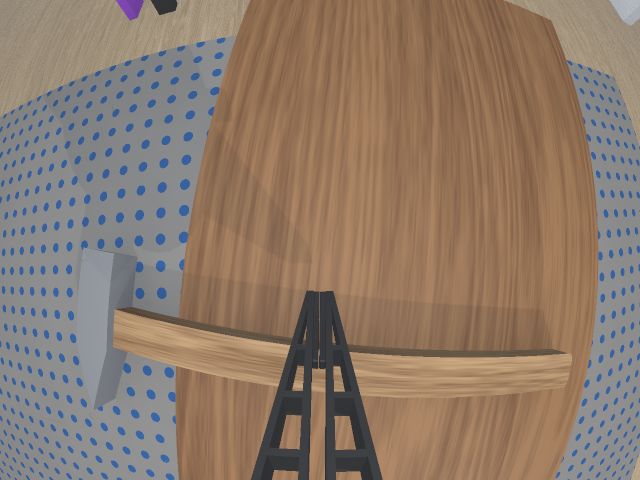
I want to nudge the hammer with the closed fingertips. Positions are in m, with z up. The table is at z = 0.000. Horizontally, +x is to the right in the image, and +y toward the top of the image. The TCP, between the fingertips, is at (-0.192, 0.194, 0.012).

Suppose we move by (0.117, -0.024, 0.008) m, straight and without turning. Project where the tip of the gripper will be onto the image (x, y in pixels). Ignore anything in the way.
(561, 334)

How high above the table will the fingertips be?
0.019 m

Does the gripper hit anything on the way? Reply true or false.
false
